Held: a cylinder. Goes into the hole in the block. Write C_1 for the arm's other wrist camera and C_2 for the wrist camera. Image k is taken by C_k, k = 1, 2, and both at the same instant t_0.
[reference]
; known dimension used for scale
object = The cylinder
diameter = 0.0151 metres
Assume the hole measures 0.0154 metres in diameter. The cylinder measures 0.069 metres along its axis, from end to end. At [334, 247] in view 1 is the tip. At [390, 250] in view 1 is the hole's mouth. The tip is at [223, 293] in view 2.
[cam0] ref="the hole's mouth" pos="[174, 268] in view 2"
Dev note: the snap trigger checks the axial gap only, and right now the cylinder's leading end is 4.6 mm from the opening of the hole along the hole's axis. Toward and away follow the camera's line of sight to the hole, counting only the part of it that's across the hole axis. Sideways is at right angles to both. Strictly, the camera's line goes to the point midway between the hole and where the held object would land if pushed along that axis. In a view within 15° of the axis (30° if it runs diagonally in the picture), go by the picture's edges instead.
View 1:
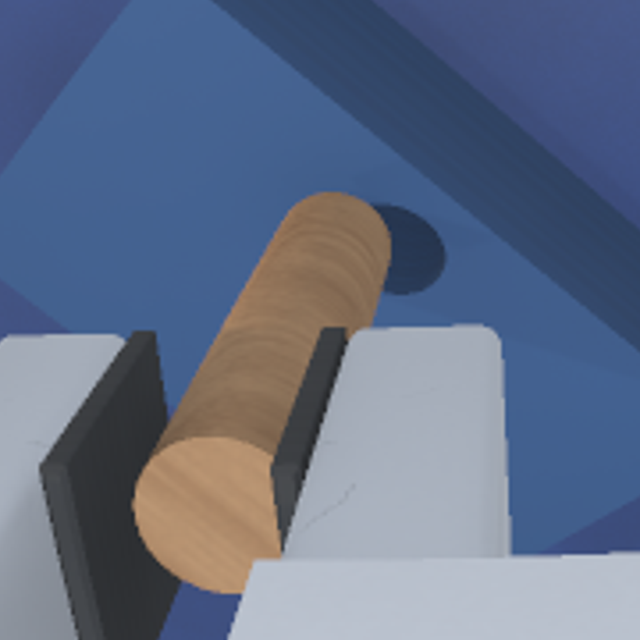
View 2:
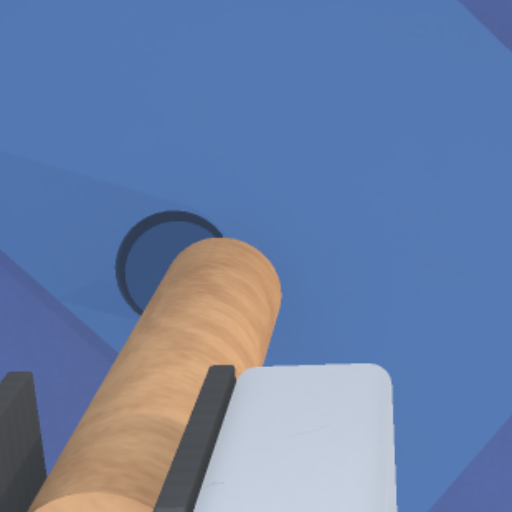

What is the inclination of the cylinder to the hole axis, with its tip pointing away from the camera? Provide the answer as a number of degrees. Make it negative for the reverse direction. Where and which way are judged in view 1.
21.6
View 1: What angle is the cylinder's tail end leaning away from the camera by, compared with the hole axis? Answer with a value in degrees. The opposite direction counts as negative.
-21.6
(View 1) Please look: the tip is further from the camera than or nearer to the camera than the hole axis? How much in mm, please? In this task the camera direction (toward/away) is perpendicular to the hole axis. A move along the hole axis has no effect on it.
1 mm nearer
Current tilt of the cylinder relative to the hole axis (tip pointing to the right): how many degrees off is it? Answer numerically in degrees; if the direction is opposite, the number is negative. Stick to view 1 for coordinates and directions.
-0.9
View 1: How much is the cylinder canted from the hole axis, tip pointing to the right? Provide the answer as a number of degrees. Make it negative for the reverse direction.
-0.9
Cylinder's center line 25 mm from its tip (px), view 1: [303, 319]
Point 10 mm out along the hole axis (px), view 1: [371, 298]
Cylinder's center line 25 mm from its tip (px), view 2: [191, 366]
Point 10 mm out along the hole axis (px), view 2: [173, 266]
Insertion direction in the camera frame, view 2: [-0.19, 0.02, 0.98]
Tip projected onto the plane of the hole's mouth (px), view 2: [222, 293]
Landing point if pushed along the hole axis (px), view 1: [343, 226]
